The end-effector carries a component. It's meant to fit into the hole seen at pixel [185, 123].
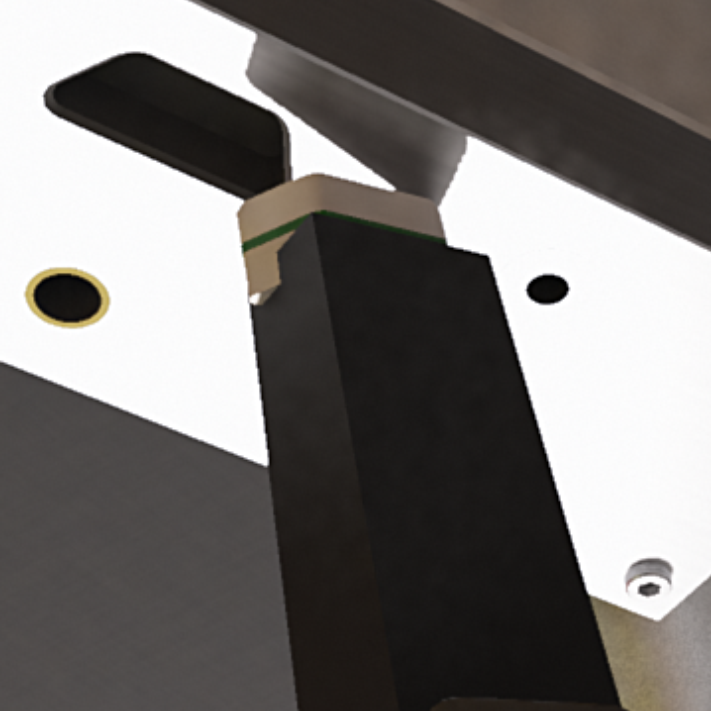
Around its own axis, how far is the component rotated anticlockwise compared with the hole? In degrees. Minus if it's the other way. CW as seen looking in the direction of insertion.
0
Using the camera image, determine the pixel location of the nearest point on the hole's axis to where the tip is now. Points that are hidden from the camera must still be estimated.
(180, 161)
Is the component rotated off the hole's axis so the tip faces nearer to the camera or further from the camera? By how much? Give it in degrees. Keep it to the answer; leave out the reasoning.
Nearer, 12°
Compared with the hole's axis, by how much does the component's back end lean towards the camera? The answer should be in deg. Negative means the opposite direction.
-12
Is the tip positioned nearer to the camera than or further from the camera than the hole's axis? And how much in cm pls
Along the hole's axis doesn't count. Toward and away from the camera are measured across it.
Further, 0.4 cm
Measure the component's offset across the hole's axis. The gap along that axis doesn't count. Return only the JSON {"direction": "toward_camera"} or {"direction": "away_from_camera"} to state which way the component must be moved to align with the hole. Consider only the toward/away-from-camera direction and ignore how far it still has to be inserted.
{"direction": "toward_camera"}
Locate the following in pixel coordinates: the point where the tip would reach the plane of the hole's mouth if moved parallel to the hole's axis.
(356, 170)
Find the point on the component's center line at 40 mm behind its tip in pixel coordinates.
(449, 662)
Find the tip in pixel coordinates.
(355, 208)
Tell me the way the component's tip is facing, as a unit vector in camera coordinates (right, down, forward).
[-0.17, -0.79, 0.60]
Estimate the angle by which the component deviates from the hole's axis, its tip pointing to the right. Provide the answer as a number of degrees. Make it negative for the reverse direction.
-11
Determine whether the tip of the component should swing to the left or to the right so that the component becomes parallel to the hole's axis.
Right
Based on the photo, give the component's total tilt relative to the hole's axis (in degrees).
16°
